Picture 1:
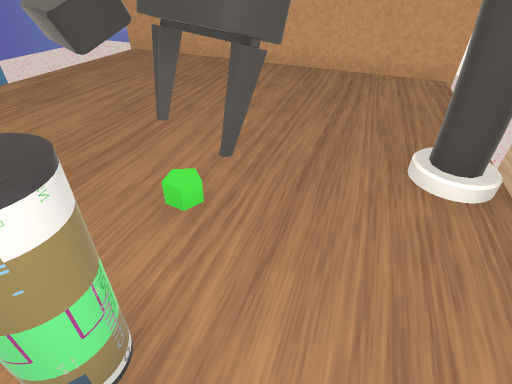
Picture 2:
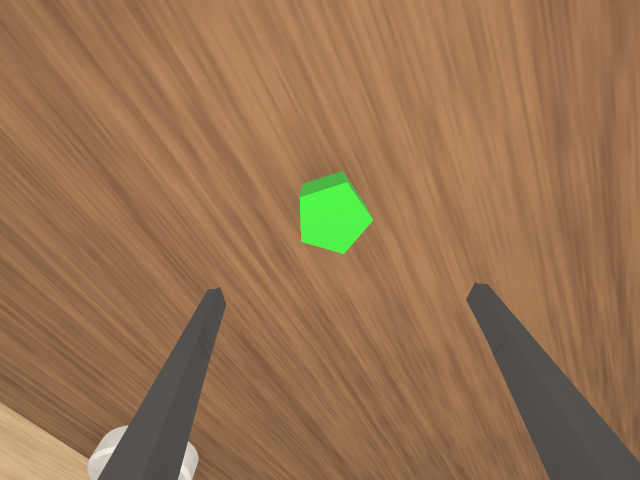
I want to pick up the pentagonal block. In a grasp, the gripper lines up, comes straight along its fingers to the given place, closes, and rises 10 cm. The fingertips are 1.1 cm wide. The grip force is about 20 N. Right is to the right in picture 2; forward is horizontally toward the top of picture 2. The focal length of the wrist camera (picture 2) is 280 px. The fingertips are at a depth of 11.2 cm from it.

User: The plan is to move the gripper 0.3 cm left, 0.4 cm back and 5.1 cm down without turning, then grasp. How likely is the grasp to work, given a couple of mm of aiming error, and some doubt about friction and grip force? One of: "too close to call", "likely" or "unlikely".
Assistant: unlikely

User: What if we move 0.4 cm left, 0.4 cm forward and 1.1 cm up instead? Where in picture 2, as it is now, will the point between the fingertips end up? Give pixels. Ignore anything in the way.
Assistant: (339, 301)

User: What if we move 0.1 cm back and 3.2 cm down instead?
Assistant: (340, 256)

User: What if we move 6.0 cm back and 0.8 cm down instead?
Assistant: (340, 379)

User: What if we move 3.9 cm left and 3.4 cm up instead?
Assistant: (222, 363)

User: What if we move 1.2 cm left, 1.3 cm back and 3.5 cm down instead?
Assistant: (317, 273)

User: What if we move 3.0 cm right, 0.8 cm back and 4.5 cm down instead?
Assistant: (392, 256)
